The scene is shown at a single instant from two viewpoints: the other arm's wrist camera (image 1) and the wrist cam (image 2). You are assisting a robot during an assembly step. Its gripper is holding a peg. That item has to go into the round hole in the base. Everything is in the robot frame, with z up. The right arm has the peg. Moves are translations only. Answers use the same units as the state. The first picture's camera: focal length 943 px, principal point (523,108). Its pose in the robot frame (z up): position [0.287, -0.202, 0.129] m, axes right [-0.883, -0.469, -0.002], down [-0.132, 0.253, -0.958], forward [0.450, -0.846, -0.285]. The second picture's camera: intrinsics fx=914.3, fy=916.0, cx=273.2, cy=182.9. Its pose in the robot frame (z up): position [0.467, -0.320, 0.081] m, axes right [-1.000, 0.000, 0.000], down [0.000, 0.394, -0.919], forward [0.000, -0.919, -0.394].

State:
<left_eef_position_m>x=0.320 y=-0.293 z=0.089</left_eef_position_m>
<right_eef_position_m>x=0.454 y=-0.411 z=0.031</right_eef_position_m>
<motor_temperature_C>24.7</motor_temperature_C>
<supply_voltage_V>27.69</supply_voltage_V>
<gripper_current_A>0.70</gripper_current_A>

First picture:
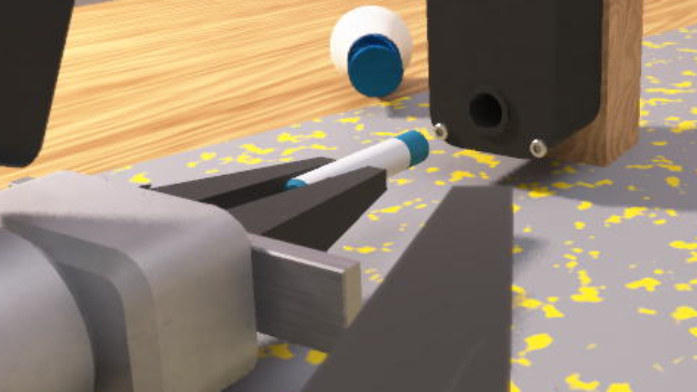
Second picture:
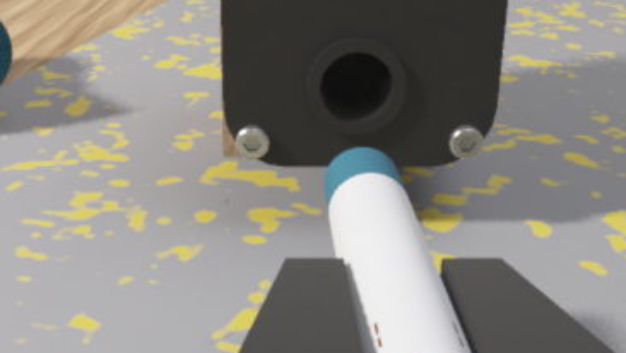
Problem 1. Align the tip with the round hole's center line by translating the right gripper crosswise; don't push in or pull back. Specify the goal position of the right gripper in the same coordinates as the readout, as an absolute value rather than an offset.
x=0.451 y=-0.411 z=0.033
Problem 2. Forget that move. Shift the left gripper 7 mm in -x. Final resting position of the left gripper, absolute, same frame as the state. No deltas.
x=0.313 y=-0.293 z=0.089
